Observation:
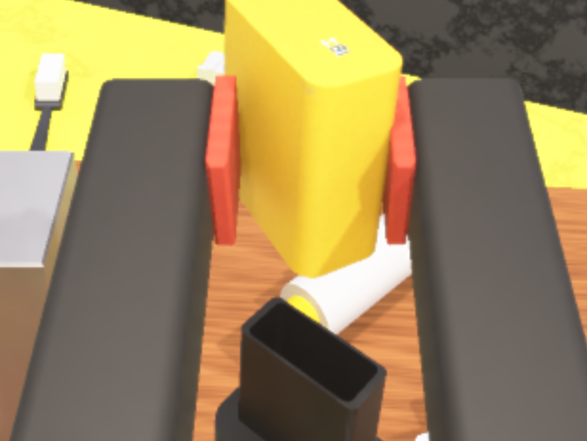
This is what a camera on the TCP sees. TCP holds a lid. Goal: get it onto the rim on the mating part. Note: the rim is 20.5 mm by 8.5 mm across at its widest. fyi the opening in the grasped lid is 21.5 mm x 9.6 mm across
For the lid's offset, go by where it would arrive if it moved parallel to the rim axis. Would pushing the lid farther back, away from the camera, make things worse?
Yes
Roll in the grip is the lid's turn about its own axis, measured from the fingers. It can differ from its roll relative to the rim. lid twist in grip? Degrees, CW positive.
-30.2°
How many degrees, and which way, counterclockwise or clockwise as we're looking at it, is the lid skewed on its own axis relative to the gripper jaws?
30.2 degrees counterclockwise
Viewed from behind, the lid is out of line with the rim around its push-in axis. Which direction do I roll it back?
Counterclockwise
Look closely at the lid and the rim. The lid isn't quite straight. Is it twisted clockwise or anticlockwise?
clockwise
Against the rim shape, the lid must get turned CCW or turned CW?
CCW
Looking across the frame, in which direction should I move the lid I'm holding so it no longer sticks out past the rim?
To the right.
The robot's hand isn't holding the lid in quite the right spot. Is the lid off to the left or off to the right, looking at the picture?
It's off to the left.
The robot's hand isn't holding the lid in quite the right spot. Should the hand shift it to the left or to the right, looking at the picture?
It should shift it to the right.
